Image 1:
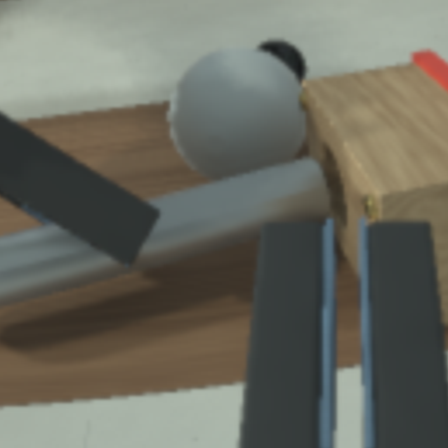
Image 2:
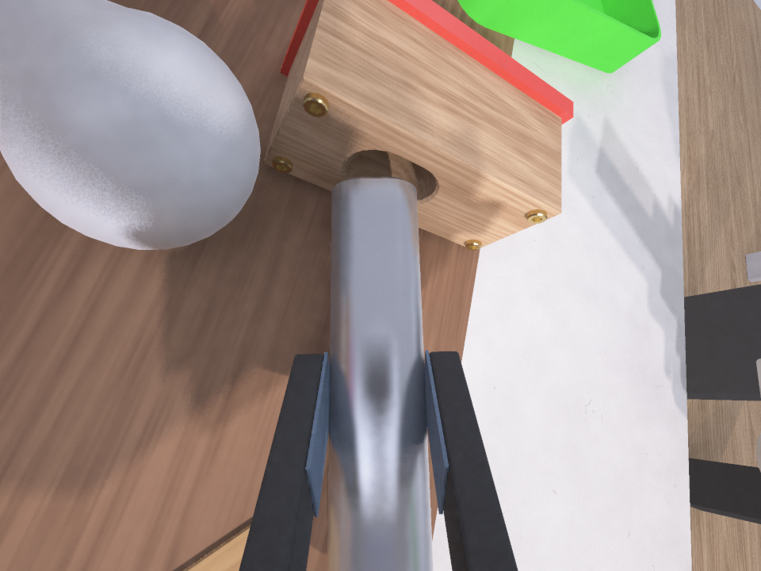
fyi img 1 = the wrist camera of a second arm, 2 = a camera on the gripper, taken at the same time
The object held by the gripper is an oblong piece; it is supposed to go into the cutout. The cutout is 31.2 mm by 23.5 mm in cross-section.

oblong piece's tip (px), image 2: (374, 190)
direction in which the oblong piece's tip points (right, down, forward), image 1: [0.90, -0.21, 0.39]
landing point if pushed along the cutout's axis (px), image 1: (330, 185)
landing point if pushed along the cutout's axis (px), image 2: (376, 178)
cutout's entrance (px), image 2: (390, 180)
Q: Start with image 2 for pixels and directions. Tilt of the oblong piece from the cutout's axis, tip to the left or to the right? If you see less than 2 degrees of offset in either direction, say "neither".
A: left
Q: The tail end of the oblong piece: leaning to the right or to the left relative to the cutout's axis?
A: right
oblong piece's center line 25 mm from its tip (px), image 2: (375, 264)
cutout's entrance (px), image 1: (333, 185)
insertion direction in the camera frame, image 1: [0.96, -0.16, 0.22]
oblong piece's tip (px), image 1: (316, 188)
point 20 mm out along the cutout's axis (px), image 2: (381, 235)
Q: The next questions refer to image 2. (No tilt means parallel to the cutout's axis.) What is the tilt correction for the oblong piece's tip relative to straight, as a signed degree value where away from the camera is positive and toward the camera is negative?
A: +4°
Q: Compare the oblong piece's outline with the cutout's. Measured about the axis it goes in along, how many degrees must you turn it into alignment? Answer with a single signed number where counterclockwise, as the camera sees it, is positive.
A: -29 degrees
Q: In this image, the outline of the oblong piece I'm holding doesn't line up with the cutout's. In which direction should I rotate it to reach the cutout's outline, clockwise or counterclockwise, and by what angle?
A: Clockwise, 29°.
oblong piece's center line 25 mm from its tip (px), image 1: (241, 209)
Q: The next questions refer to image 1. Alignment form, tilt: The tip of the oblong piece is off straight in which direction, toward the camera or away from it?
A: The tip is off straight by 10° away from the camera.
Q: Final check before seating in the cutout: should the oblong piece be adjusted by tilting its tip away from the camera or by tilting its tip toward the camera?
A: It should be adjusted by tilting its tip 10° toward the camera.
